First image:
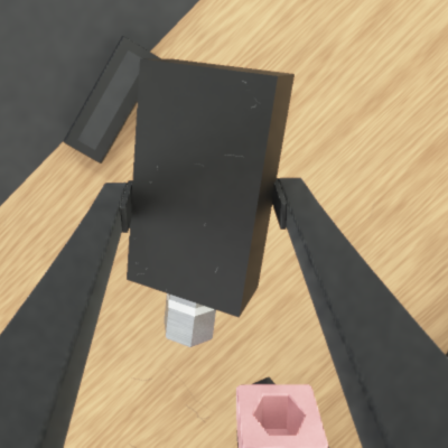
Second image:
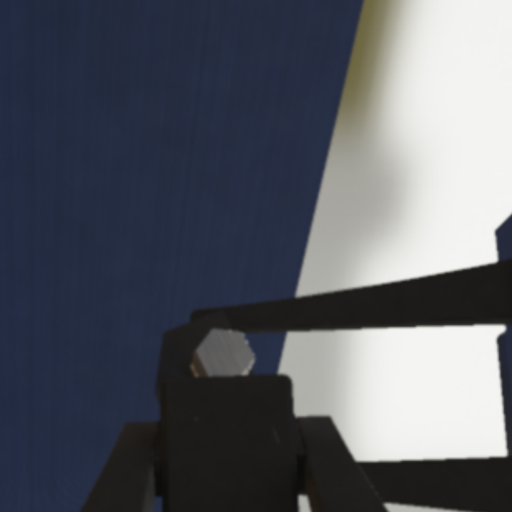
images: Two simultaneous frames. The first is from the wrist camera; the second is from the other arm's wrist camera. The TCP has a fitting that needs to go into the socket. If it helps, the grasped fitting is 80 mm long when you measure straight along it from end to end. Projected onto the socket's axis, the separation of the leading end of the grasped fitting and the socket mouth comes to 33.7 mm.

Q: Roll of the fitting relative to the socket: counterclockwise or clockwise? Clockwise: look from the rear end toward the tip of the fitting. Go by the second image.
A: Clockwise
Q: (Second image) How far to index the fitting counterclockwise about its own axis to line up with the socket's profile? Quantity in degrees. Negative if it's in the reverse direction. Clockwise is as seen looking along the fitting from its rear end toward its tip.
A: +23
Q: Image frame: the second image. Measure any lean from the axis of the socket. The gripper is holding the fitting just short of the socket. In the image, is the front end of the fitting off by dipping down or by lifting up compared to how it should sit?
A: up
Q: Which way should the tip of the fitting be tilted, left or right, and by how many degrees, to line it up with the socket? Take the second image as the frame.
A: Left, 7 degrees
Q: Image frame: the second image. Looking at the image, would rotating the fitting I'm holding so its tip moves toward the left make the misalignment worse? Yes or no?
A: No
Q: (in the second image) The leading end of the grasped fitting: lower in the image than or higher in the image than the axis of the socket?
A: Higher
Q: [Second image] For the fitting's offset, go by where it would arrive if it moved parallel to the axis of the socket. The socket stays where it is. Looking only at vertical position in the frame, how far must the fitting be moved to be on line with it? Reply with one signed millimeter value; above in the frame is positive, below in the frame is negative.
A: -28.4 mm
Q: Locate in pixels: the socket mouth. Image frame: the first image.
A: x=279, y=413
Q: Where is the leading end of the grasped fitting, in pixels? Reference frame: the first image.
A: x=187, y=331
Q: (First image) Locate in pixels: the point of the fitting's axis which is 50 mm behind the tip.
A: x=206, y=173
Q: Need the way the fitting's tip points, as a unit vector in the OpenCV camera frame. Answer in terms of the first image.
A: [-0.10, 0.97, 0.22]
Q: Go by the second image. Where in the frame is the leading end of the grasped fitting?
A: x=225, y=353
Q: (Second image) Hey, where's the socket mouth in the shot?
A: x=228, y=456
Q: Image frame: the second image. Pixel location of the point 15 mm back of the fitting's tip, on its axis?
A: x=218, y=371
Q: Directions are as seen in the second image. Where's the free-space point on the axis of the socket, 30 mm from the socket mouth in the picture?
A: x=229, y=462
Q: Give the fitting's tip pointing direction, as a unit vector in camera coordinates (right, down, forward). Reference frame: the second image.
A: [0.13, -0.33, -0.94]
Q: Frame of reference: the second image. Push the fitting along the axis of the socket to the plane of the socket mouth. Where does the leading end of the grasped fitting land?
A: x=224, y=322
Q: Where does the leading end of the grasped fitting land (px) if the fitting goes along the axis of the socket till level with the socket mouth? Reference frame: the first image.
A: x=191, y=414
